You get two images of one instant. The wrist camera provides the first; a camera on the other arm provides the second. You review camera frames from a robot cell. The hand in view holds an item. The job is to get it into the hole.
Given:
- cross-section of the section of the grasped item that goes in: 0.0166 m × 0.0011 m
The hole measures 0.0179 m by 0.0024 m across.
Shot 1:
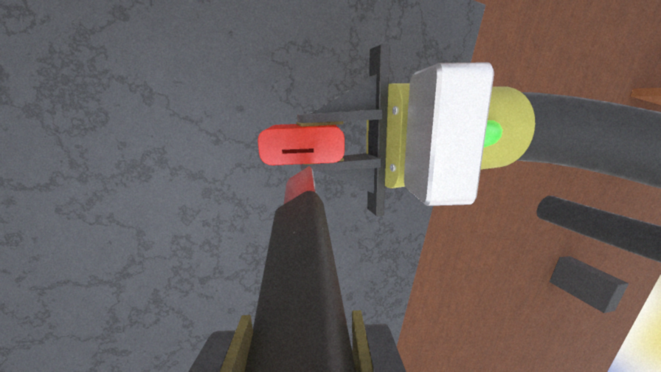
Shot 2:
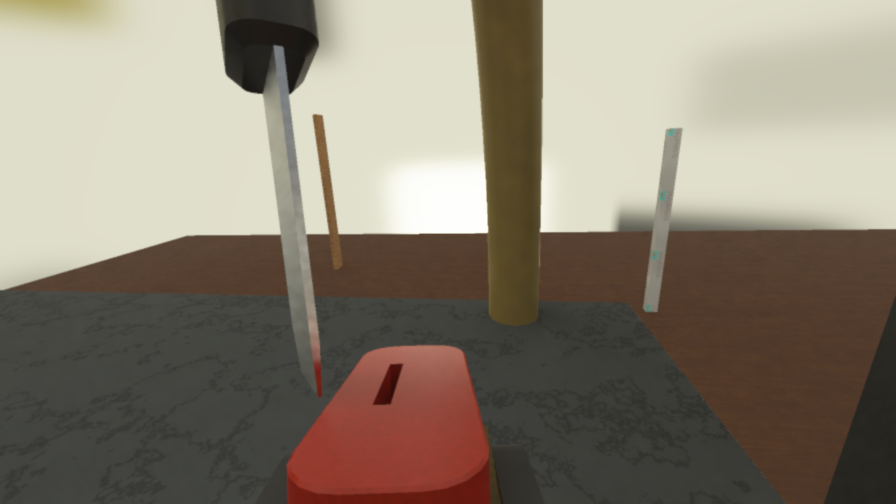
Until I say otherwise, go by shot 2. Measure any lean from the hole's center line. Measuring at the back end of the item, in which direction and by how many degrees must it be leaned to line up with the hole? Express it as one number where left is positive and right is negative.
-5°
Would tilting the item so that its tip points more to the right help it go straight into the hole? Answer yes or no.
no
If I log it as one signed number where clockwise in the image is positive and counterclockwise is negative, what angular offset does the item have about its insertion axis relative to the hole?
-30°
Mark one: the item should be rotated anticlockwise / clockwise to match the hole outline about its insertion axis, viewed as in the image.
clockwise
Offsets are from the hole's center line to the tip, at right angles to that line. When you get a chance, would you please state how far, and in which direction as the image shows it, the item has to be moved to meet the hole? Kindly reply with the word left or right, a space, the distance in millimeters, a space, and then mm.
right 12.0 mm
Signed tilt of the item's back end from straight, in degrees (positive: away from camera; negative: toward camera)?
-2°
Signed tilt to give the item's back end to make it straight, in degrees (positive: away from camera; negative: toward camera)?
+2°
